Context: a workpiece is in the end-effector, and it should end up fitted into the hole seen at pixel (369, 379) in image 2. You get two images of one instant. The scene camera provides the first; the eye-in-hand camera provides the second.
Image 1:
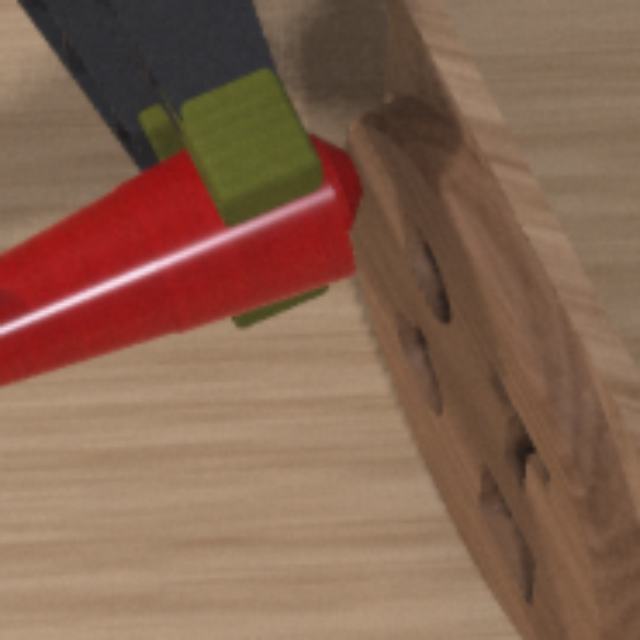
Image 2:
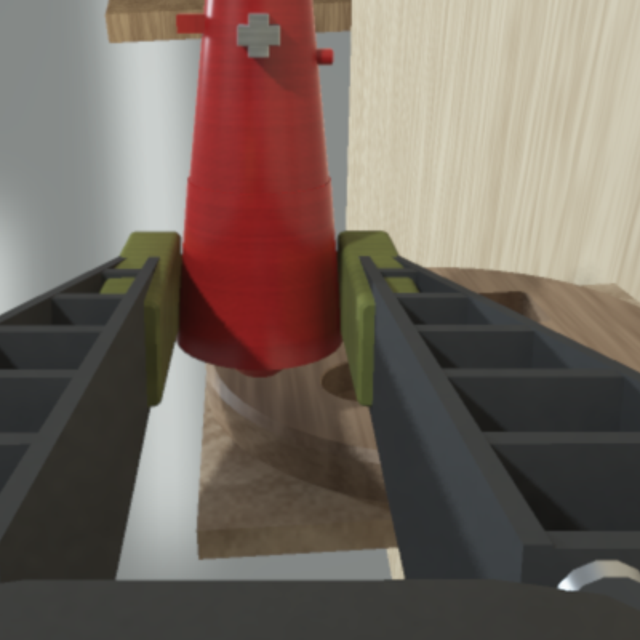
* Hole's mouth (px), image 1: (425,269)
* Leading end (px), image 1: (352,171)
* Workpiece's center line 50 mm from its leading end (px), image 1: (19,315)
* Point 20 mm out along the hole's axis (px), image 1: (295,322)
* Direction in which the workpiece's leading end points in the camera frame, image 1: [0.91, -0.41, 0.08]
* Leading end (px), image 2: (259,369)
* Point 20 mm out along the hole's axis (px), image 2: (367,268)
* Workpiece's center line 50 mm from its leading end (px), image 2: (258,52)
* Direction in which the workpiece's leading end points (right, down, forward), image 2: [0.00, 0.97, 0.22]
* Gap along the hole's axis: 7.2 mm
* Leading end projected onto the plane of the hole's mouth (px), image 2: (261,410)
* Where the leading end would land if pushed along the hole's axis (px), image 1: (400,152)

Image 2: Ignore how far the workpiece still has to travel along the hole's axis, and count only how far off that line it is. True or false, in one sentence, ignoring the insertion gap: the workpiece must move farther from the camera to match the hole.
True, it must move farther from the camera.

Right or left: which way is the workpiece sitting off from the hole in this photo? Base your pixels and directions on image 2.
left

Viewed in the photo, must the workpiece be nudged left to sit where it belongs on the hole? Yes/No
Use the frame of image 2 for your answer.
No

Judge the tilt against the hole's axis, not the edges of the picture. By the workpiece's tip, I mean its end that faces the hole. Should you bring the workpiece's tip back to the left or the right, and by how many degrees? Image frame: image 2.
The right, 3°

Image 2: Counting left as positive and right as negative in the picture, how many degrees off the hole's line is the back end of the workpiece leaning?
-3°

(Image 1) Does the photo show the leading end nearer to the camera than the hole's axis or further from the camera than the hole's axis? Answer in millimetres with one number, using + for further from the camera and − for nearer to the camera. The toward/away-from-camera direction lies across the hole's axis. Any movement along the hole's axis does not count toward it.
-13.2

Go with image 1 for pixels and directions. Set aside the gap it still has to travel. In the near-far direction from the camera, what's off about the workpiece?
It's too near the camera.
